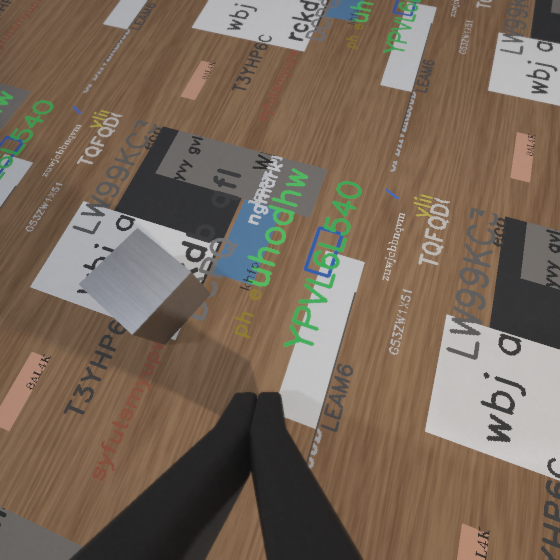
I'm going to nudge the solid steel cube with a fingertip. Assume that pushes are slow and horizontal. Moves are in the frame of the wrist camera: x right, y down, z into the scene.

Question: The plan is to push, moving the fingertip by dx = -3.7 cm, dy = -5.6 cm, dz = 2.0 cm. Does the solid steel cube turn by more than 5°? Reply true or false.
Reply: true

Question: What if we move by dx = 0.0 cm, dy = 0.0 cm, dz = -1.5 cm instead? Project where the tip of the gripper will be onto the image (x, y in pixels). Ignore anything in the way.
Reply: (254, 436)

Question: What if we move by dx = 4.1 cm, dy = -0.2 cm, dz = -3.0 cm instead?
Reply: (402, 455)
